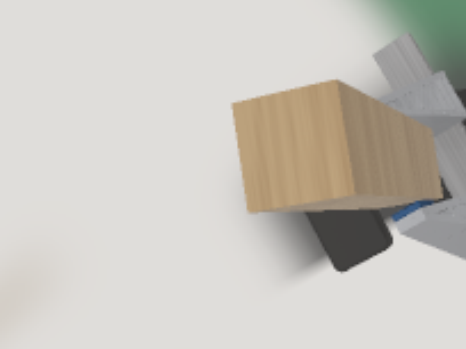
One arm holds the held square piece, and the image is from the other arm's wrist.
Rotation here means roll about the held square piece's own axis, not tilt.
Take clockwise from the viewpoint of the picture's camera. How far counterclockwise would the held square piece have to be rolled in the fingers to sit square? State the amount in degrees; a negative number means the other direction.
+20
